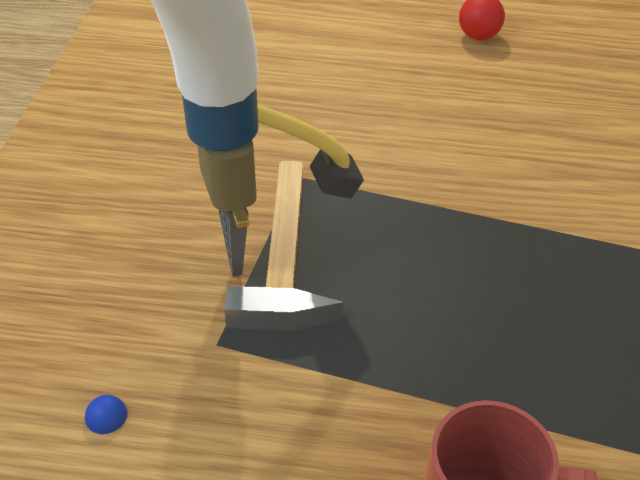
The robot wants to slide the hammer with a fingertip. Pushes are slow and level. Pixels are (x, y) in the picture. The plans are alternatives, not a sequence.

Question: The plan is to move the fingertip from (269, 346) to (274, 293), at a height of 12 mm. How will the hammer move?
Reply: It slides along with almost no turn.

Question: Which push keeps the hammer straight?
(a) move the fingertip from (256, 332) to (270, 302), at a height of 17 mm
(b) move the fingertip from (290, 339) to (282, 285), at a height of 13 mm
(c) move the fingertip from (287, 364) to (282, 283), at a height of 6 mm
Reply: (a)

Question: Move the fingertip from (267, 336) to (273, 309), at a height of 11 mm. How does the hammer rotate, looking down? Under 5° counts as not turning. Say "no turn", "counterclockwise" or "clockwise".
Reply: no turn

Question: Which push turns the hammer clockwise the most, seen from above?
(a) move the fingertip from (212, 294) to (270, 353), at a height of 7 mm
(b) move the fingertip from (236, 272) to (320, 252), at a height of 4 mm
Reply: (b)

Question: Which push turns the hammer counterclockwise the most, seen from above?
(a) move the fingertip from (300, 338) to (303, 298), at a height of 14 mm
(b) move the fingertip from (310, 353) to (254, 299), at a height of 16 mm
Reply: (a)
